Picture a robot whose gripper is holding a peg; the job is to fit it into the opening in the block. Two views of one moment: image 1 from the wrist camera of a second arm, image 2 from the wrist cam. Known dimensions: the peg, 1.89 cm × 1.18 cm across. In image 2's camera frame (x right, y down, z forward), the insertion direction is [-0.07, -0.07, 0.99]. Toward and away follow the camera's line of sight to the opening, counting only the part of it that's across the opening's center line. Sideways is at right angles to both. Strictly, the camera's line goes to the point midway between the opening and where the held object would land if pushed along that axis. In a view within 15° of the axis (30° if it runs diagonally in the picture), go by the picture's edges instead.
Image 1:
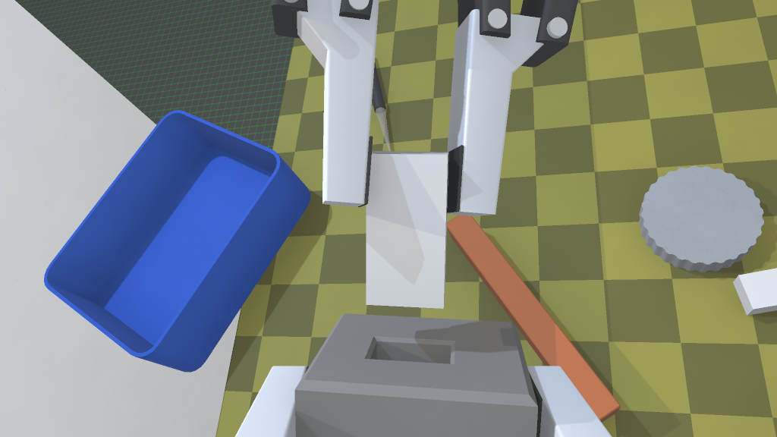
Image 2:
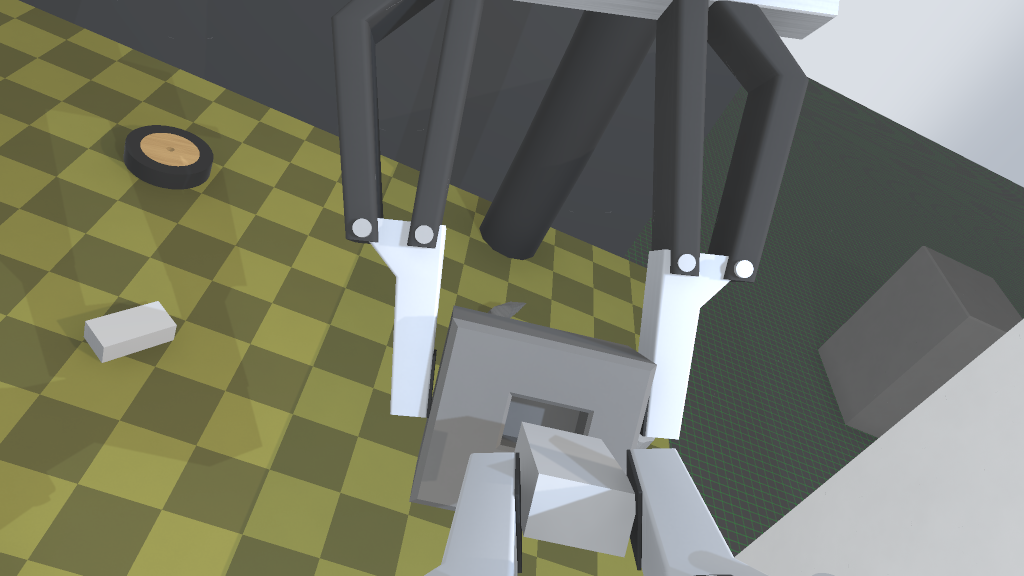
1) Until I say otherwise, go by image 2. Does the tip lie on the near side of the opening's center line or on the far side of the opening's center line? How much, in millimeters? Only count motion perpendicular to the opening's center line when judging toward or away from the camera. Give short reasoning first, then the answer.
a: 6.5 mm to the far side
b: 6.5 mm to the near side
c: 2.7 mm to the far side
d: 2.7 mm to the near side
Image 2: tip at (555, 455), opening at (544, 429)
Image 1: tip at (406, 299), opening at (411, 349)
Let g be the gap along the axis, d the offset away from image 2's camera, and s the offset to the right in image 2
s ≈ -0.1 mm
In image 2 it looks 6.1 mm out along the axis: 0.28 g + 0.96 d = 6.1
In image 1 it looks 12.3 mm out along the axis: 0.92 g + 0.33 d - 0.21 s = 12.3
Solving: g = 12.4 mm, d = 2.7 mm
=> c
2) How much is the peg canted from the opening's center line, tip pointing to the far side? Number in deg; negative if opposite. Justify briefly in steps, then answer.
Tip at (555, 455)
30 mm back along its center line: (576, 502)
If it were straight, that would be at (576, 502)
The difference has a component of 0.2 px to the near side
At about 5.13 px/mm, that's 0.2 / 5.13 = 0.0 mm
Its tail end leans asin(0.0 / 30) = 0° that way
=> 0
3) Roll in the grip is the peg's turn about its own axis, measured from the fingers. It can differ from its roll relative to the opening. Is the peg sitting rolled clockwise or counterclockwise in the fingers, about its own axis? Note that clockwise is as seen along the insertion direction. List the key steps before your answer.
Across its tip, its midline runs from (515, 446) to (595, 463)
Square in the fingers, that would run from (514, 457) to (596, 452)
So it's rolled about 15° clockwise
=> Clockwise
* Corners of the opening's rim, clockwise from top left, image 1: (376, 337), (451, 341), (450, 362), (369, 357)
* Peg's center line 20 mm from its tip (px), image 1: (408, 221)
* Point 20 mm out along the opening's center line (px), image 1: (412, 272)
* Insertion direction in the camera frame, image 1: [-0.01, 0.98, 0.17]
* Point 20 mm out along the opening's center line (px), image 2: (555, 454)
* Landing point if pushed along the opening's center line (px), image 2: (549, 440)
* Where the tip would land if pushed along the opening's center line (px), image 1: (406, 345)
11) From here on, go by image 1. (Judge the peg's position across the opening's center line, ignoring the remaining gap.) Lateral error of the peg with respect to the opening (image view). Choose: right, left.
Left
